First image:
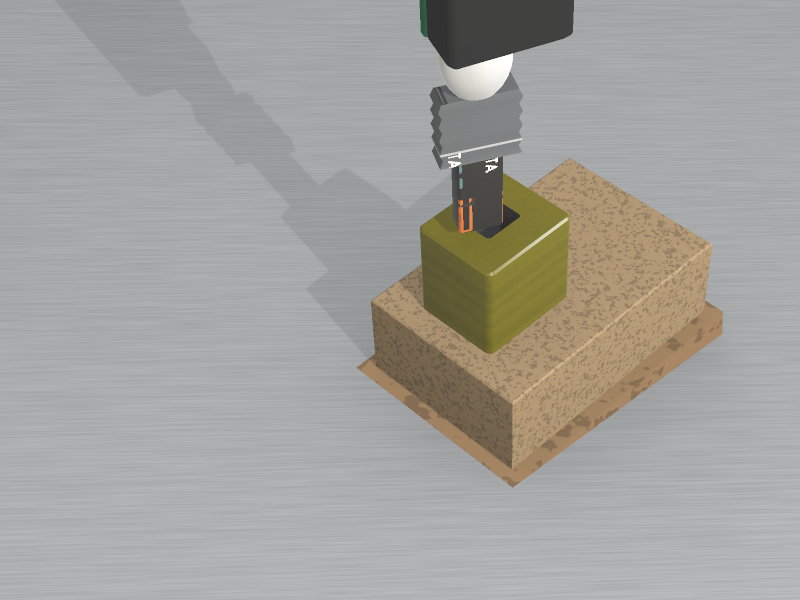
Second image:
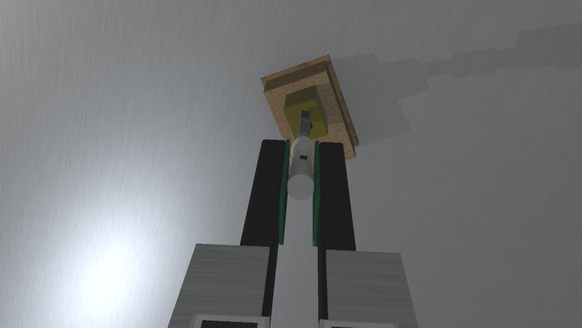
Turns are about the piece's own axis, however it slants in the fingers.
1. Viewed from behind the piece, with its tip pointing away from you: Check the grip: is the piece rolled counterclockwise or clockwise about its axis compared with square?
Clockwise

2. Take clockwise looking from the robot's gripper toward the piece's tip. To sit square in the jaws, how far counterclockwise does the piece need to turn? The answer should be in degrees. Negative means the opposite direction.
7

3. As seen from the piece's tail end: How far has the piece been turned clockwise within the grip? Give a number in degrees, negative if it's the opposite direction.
7

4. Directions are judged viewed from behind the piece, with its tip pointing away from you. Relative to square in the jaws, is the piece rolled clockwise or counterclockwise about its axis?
Clockwise
